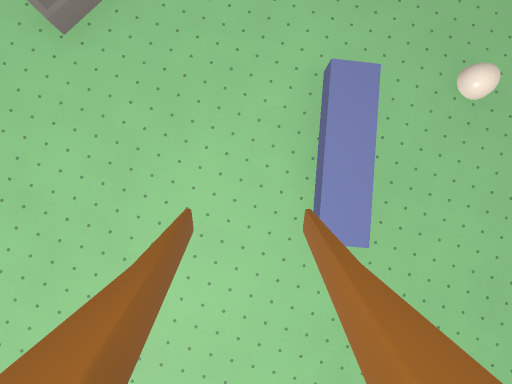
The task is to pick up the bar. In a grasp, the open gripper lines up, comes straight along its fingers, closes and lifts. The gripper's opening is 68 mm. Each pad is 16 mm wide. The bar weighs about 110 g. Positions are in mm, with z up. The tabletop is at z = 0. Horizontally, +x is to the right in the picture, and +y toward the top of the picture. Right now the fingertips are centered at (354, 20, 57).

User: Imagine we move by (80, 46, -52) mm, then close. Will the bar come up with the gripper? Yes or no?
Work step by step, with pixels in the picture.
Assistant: Open fingertips: (300, 161) and (375, 162)
Their height above the table: 5 mm
Way in: clear.
The fingers overlap it by 17 mm from their tips.
Width at the pads: 44 mm
Once gripped, the pads press on it about 5° from head-on.
Weight: about 110 g
Center of mass: (345, 154)
The pads can hold that.
Answer: Yes
